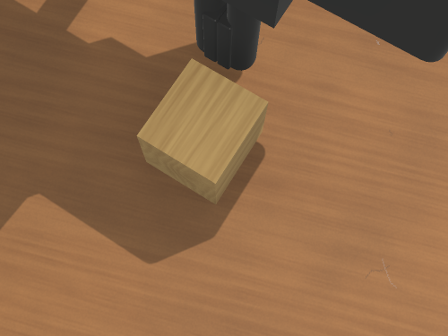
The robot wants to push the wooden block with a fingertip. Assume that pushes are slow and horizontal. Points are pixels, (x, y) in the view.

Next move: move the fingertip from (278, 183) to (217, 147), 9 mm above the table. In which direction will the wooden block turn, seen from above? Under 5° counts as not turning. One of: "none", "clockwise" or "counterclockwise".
none
